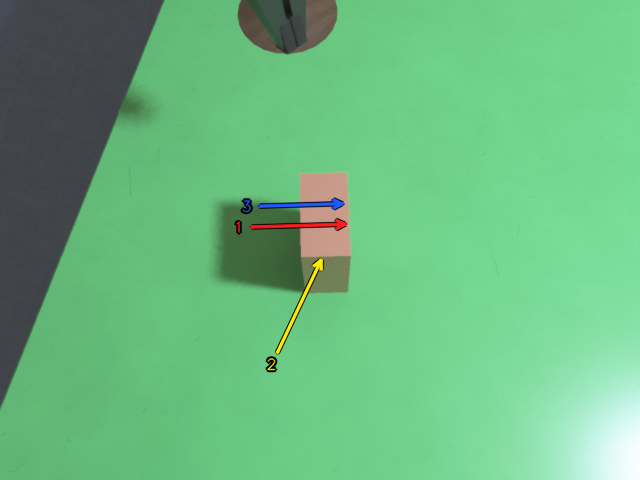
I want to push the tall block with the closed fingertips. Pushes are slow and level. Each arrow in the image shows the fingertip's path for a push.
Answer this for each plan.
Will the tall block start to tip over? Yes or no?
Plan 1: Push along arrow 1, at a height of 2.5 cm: No
